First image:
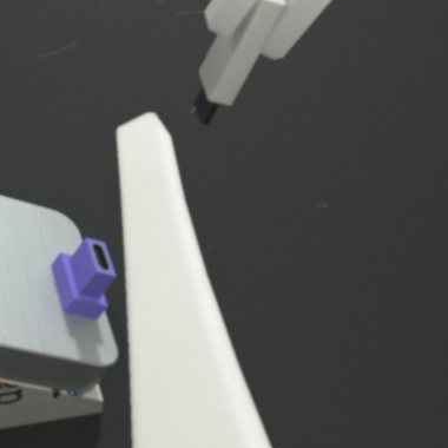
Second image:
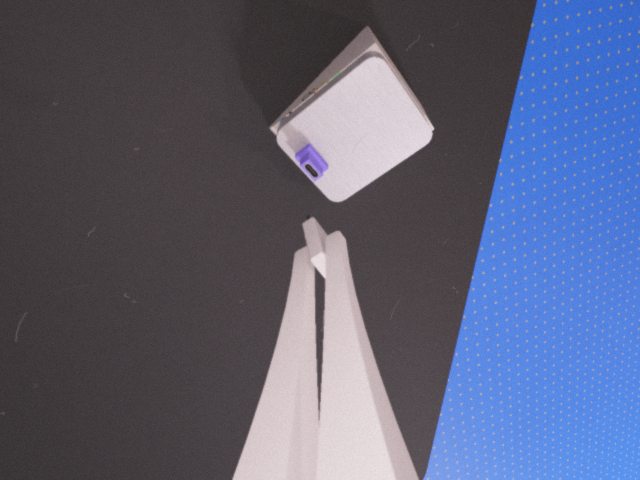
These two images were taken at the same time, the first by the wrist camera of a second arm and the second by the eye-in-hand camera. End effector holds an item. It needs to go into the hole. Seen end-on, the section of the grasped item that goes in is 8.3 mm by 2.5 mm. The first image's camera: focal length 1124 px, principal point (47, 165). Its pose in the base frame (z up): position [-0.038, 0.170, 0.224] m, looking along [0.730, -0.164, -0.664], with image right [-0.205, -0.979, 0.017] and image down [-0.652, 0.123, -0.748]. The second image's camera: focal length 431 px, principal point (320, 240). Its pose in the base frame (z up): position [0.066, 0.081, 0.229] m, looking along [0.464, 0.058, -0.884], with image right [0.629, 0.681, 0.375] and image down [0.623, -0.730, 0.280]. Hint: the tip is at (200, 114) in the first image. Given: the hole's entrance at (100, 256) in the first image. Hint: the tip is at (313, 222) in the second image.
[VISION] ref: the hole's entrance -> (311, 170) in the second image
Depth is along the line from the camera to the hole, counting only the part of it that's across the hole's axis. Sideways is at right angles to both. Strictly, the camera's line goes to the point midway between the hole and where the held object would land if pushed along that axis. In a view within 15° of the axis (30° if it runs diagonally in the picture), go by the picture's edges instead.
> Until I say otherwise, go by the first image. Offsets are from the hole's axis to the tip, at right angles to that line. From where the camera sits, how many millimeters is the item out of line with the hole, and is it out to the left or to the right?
1 mm, to the left
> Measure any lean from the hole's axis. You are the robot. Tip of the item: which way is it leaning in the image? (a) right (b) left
a
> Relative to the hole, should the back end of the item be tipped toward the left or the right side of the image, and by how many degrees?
Toward the right side, 8 degrees
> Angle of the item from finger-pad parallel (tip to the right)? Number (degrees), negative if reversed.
10
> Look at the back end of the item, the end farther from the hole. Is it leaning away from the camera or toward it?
Toward it
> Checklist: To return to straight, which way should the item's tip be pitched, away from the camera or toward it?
The tip should be pitched 7° toward the camera.
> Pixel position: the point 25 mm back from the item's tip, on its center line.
(250, 20)
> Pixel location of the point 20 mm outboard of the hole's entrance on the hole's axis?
(145, 198)
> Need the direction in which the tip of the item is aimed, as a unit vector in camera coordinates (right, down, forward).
[-0.33, 0.74, 0.58]
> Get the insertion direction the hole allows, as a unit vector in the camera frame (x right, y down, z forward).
[-0.49, 0.71, 0.50]
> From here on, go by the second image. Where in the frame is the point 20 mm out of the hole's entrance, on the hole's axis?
(310, 191)
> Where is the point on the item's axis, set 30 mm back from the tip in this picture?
(323, 261)
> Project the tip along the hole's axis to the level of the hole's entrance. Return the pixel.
(314, 170)
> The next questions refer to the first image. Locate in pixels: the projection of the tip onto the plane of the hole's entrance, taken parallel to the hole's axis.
(95, 253)
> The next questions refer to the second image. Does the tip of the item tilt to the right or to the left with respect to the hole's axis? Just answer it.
Left
